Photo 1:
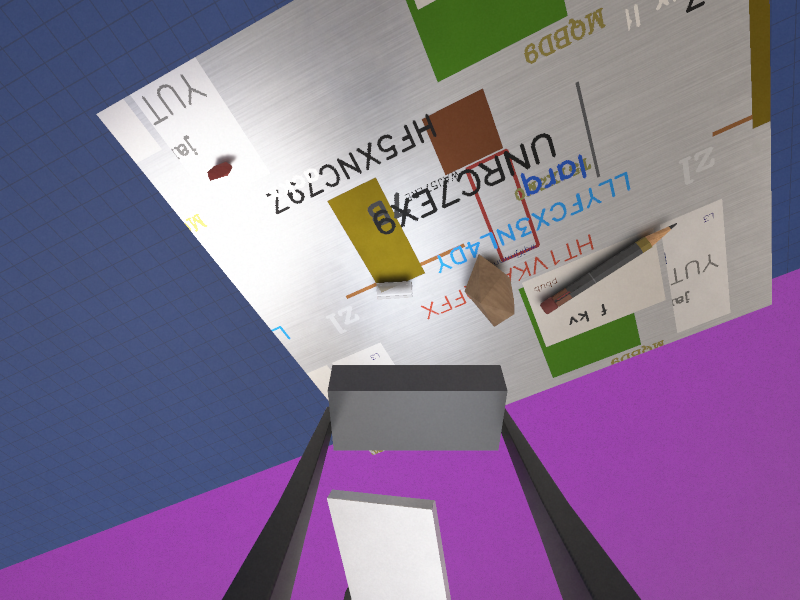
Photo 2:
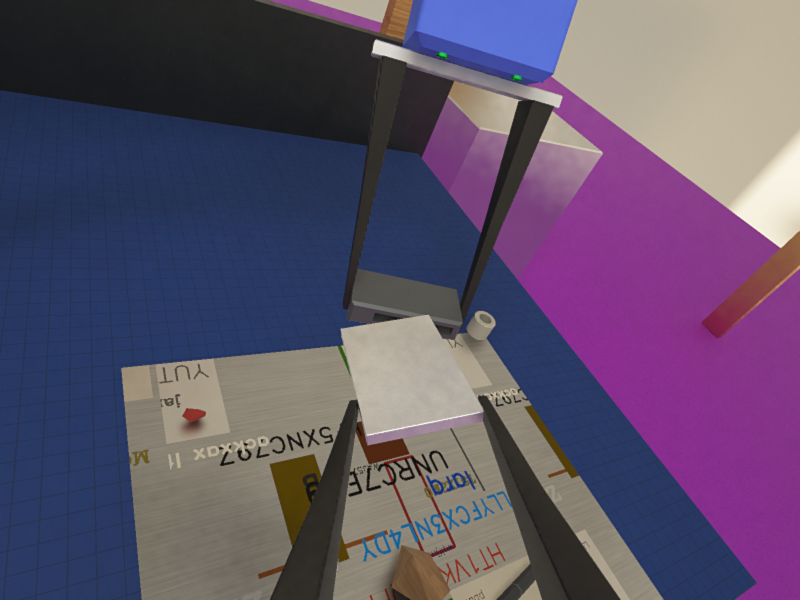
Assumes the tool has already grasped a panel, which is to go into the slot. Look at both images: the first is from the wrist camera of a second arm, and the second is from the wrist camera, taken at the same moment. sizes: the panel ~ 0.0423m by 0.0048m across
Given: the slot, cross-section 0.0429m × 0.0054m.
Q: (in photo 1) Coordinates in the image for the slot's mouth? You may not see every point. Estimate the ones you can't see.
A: (427, 439)

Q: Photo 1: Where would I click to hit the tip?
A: (379, 498)

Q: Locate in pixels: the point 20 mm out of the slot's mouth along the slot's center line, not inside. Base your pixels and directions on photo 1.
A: (425, 474)

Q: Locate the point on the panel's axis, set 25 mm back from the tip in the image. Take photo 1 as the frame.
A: (389, 550)

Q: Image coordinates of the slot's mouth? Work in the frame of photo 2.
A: (413, 324)

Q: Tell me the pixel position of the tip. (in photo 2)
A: (385, 325)

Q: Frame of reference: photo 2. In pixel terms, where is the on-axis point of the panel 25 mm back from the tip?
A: (397, 355)

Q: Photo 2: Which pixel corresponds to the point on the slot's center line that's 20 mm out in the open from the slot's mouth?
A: (415, 351)

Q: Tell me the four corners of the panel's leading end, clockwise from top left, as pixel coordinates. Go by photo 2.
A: (340, 328), (428, 314), (428, 323), (341, 337)

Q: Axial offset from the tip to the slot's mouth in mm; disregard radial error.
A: 19.0 mm

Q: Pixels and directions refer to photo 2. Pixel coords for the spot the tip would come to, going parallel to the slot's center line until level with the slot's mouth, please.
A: (385, 300)

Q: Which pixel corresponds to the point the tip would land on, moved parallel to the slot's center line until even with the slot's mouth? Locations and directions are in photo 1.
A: (378, 464)

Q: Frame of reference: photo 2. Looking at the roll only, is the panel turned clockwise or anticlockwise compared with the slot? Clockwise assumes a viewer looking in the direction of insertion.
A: Anticlockwise

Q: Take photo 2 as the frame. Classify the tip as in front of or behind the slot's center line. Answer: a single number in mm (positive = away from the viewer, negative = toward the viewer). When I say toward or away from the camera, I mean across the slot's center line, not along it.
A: -16.4

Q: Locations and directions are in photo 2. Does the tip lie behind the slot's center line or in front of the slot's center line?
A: In front

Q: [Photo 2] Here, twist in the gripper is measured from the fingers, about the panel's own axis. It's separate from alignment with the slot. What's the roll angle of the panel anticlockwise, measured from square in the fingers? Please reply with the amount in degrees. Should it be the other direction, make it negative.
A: 1

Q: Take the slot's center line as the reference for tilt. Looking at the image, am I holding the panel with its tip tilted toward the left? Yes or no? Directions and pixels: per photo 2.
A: Yes

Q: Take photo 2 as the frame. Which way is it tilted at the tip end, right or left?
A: left

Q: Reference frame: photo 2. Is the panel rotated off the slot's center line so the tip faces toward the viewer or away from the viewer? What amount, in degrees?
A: 10 degrees away

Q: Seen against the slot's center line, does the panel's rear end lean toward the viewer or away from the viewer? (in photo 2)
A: Toward

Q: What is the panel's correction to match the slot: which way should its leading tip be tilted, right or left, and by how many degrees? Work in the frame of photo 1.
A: Right, 9 degrees

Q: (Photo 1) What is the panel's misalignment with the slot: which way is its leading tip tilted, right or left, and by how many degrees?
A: Left, 9 degrees
